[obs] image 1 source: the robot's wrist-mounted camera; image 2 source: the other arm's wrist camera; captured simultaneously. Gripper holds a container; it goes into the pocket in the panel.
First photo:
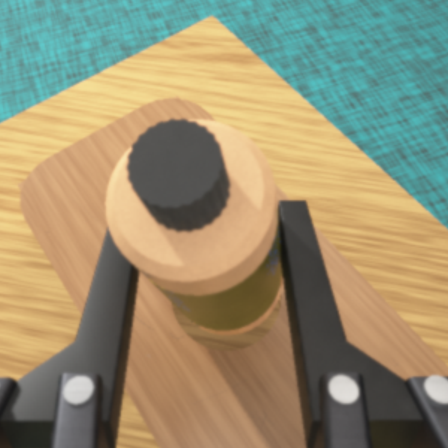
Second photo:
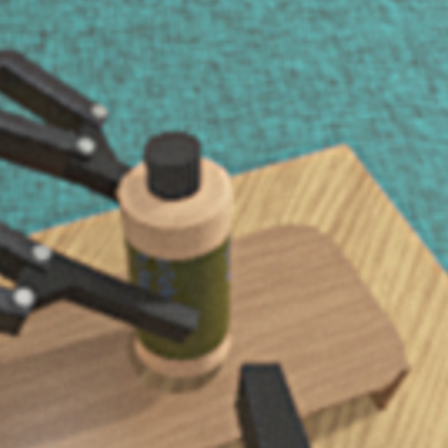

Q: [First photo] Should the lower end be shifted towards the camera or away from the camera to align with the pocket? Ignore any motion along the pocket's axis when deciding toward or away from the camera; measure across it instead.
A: Towards
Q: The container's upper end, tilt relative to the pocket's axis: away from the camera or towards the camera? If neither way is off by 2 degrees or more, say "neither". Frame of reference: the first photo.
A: Towards
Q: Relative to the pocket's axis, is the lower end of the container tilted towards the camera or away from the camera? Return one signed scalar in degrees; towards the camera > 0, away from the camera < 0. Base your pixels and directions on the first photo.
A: -9
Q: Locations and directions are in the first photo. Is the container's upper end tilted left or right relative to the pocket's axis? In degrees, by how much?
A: Left, 7 degrees
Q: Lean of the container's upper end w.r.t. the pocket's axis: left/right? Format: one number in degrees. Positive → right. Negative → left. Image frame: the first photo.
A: -7
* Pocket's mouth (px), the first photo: (226, 293)
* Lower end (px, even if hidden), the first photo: (227, 278)
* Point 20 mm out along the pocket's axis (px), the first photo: (226, 266)
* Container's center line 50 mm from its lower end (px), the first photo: (201, 221)
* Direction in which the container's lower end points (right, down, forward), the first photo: [0.14, 0.47, 0.87]
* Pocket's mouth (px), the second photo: (175, 350)
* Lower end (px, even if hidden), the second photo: (182, 343)
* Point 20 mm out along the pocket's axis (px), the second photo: (180, 318)
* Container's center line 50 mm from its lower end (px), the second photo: (176, 229)
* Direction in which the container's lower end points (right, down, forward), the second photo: [0.11, 0.71, 0.69]
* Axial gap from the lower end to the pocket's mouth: 6 mm
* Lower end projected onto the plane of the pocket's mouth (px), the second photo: (180, 353)
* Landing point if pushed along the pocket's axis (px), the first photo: (227, 287)
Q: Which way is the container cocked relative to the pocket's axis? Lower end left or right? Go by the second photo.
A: Right
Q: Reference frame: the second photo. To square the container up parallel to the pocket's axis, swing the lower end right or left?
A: Left
